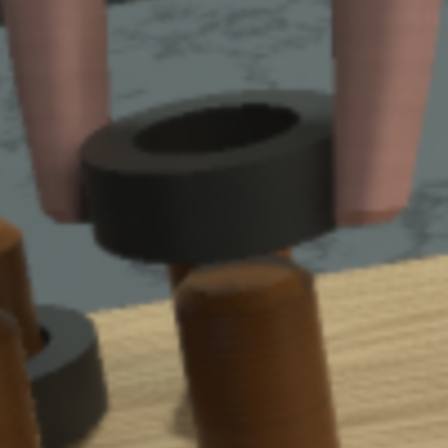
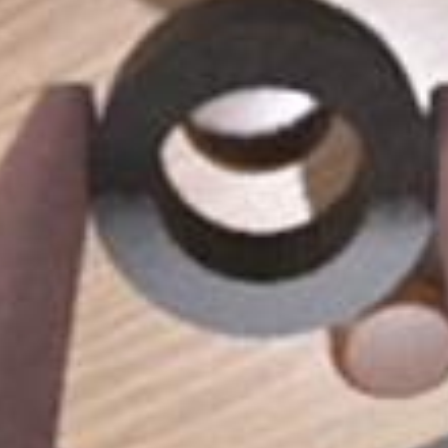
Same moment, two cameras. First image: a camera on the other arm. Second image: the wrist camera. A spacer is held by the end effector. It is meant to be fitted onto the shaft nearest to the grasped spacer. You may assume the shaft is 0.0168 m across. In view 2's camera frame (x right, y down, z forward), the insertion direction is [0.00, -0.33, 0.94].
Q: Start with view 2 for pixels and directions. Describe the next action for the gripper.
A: It's lined up and straight, so push it straight on.
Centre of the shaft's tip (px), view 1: (240, 272)
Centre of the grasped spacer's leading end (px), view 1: (229, 216)
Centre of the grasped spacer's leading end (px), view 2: (261, 142)
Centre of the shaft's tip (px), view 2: (255, 111)
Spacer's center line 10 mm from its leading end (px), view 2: (263, 188)
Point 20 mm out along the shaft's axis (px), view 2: (257, 200)
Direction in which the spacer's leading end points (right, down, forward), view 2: [0.00, -0.33, 0.94]
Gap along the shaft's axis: 6.7 mm
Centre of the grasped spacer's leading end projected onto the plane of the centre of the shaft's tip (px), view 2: (260, 115)
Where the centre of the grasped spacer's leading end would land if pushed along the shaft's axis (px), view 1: (238, 271)
